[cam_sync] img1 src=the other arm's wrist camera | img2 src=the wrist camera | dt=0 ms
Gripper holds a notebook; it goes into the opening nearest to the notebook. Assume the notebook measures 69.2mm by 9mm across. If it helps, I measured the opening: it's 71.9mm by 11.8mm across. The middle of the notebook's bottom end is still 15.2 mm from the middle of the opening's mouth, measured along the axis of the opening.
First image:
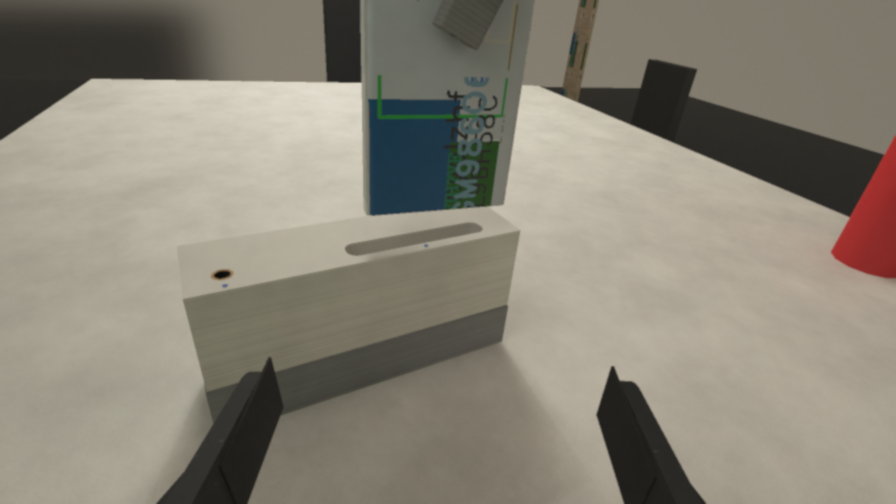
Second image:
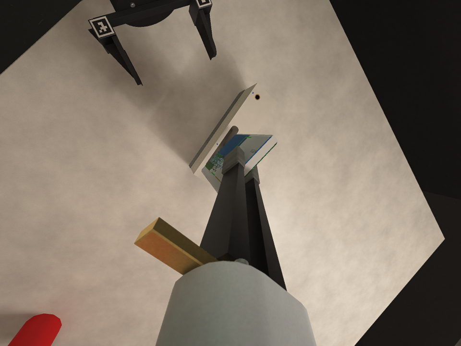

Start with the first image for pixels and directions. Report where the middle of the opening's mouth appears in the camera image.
[418, 237]
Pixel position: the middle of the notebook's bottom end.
[437, 206]
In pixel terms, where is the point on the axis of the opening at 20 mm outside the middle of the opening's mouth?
[420, 199]
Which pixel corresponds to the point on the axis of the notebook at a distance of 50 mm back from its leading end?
[445, 98]
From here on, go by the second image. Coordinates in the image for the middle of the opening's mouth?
[222, 147]
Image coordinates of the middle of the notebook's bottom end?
[220, 154]
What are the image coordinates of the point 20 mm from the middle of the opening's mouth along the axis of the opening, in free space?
[225, 148]
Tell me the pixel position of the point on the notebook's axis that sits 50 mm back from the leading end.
[231, 159]
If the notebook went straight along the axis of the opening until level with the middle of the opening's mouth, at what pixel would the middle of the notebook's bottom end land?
[218, 153]
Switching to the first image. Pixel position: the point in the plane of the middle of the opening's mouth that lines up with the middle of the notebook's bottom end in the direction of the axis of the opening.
[435, 234]
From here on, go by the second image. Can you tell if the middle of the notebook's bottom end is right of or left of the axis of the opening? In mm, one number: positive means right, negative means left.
-6
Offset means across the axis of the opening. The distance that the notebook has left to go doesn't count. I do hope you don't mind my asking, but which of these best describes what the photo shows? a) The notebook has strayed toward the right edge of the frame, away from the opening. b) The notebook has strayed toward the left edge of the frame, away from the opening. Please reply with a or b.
b
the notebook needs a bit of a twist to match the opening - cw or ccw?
ccw
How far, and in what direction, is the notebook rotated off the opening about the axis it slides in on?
9 degrees clockwise
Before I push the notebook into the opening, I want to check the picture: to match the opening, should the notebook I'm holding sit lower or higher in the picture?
higher
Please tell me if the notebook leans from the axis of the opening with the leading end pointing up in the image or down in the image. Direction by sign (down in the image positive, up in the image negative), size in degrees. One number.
0
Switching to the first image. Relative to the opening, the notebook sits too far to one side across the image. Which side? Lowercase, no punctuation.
right
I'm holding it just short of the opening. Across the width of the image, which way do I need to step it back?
To the left.
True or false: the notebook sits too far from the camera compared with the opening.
True
